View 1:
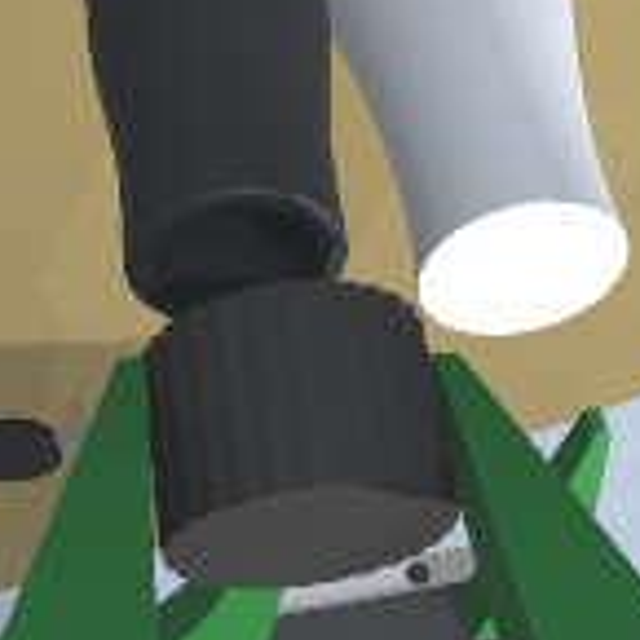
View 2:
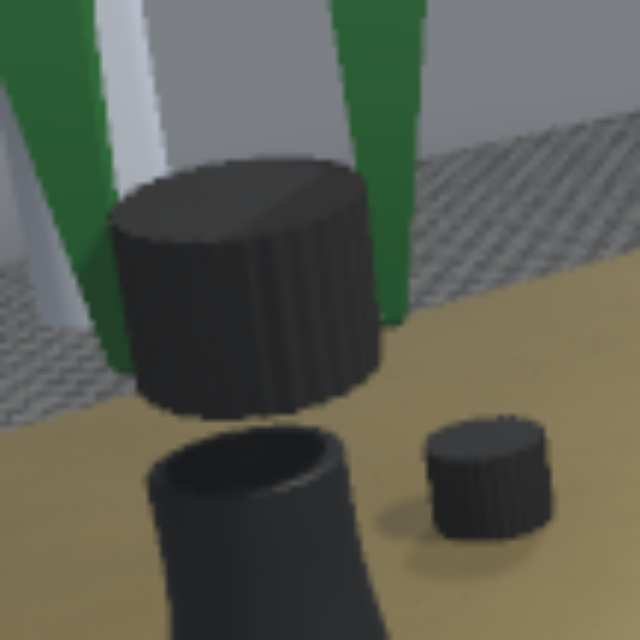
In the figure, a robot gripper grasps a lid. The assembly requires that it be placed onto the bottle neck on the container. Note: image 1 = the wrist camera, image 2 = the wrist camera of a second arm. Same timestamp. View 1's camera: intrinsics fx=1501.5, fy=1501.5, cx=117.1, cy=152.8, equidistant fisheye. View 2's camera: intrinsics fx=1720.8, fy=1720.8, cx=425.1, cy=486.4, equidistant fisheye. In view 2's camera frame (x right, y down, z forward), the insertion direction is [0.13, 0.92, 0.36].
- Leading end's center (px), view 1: (282, 350)
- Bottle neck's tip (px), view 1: (236, 265)
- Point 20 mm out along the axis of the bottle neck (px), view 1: (254, 420)
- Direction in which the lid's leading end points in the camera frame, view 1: [-0.09, -0.82, 0.57]
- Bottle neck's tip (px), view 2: (244, 458)
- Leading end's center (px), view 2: (259, 365)
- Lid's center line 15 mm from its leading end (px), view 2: (243, 248)
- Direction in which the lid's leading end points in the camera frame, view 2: [0.09, 0.88, 0.47]
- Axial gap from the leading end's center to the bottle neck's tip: 11.5 mm
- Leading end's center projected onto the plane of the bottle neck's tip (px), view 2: (274, 455)
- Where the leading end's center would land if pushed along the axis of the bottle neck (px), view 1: (271, 264)
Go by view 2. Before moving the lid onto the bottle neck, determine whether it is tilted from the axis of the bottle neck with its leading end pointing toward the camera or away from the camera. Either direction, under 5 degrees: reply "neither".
Away
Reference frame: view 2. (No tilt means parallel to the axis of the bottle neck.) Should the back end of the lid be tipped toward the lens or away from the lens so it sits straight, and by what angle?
Away from the lens, 7°
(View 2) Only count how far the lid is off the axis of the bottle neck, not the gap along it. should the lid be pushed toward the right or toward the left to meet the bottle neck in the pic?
toward the left
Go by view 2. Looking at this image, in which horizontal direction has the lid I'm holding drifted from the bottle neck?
To the right.
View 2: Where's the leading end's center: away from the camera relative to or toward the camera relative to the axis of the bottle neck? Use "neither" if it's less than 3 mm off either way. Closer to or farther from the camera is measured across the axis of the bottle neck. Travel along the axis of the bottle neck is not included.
neither
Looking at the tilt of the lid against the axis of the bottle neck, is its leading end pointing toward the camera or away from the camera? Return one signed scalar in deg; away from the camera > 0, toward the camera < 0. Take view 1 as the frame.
-7
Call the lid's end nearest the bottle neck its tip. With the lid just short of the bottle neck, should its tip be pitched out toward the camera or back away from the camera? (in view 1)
Back away from the camera
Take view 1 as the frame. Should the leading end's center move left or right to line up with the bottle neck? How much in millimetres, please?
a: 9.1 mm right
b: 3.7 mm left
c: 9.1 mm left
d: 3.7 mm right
b
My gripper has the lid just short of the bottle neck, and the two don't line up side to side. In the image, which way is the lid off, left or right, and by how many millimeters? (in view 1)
Right, 3.7 mm
